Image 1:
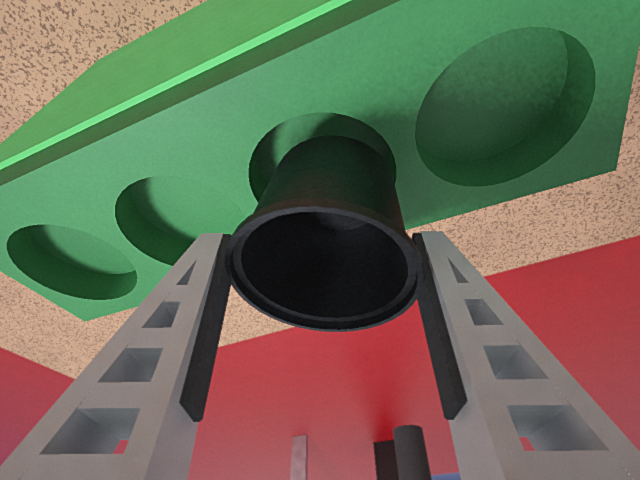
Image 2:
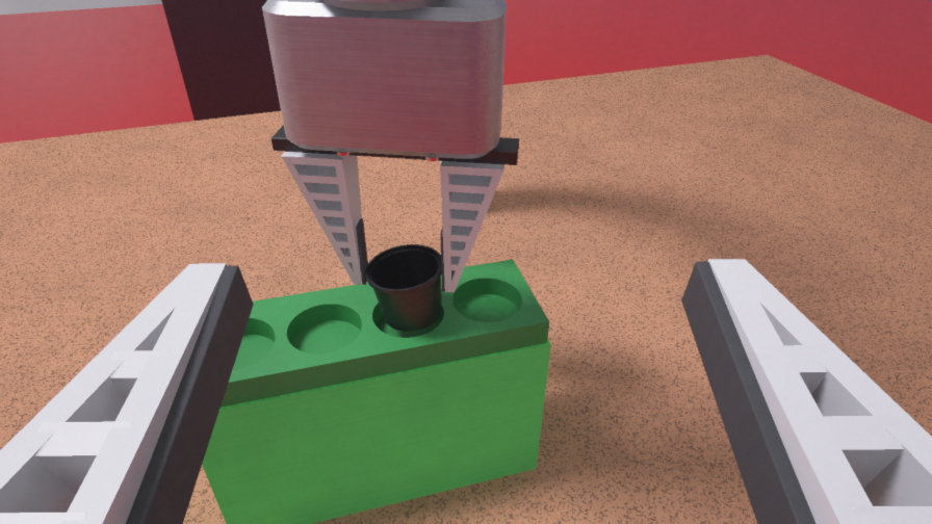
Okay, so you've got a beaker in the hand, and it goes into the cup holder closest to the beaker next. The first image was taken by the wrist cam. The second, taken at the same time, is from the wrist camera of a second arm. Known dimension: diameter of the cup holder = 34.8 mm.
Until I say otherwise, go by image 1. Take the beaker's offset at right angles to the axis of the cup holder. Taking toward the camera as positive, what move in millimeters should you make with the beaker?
1 mm

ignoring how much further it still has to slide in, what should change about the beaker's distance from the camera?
make it closer

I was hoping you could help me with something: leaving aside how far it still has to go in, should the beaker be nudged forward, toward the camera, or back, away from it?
forward

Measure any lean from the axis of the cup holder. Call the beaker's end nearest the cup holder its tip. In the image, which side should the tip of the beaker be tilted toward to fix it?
Left

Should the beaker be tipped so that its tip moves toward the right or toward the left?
Its tip should move toward the left.

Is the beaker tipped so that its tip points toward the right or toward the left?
Its tip points toward the right.

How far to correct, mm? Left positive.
3 mm

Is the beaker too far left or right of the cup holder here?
right

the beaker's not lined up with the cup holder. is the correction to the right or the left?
to the left
